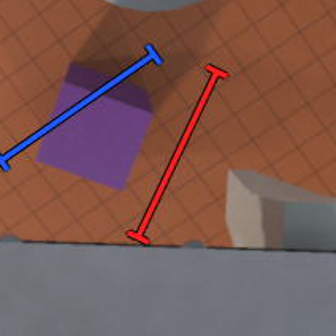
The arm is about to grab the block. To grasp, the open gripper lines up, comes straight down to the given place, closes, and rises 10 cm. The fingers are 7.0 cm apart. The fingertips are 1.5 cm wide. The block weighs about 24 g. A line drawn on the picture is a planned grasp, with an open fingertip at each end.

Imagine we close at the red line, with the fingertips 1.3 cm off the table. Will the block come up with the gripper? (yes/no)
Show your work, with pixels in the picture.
Open fingertips: (138, 237) and (216, 71)
Way in: clear.
Between the pads: nothing. They close 0.9 cm to the side of it.
Answer: no
